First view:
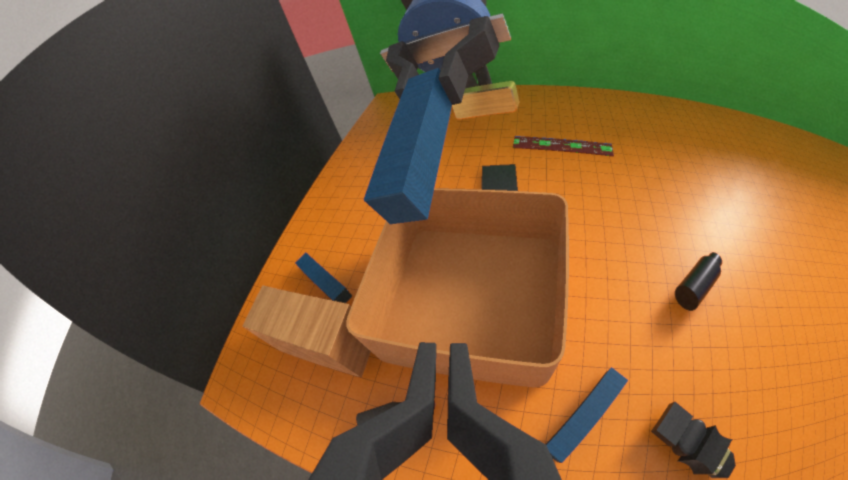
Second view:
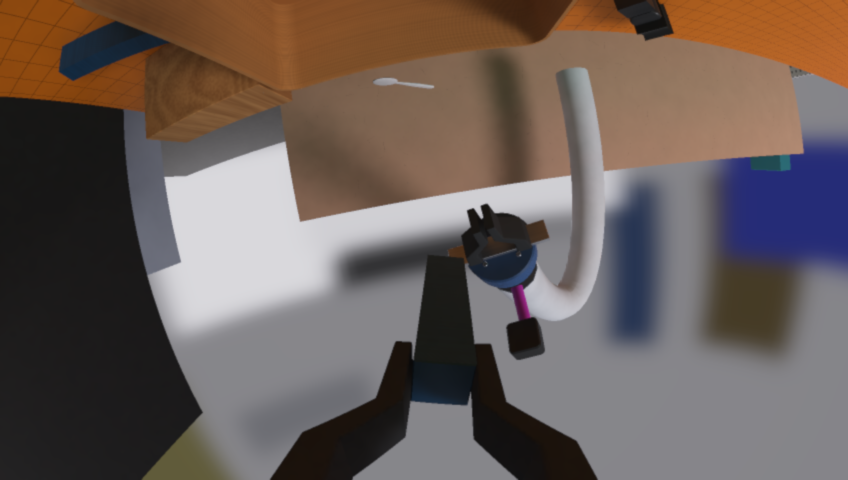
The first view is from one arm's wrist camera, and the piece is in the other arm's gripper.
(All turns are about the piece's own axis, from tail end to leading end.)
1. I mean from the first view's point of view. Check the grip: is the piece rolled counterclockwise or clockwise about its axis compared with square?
Counterclockwise

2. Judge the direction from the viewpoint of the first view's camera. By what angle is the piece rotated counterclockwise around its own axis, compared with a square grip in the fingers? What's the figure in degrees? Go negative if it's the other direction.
+4

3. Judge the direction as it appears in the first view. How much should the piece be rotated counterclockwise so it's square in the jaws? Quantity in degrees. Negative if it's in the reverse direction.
-4

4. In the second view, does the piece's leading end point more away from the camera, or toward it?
Away

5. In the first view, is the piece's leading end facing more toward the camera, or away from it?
Toward
